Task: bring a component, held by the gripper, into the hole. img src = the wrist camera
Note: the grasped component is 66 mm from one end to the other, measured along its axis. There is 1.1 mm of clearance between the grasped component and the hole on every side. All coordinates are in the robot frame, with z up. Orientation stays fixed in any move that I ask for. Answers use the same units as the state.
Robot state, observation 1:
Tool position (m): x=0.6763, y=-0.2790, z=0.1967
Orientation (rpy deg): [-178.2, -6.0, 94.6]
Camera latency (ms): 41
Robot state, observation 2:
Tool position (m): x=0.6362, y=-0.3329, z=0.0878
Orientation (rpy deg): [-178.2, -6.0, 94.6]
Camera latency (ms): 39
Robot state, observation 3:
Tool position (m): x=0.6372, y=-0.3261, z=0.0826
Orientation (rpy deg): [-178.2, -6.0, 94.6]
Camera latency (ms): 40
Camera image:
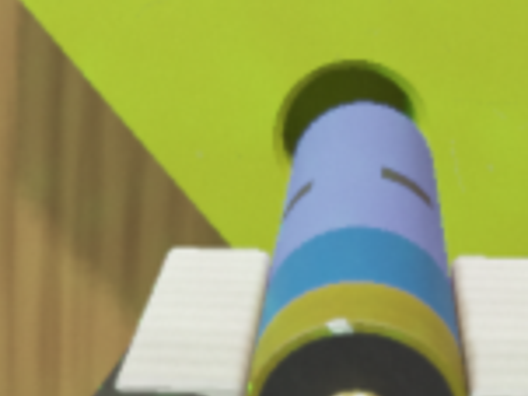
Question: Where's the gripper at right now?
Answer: x=0.6372, y=-0.3261, z=0.0826

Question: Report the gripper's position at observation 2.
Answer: x=0.6362, y=-0.3329, z=0.0878
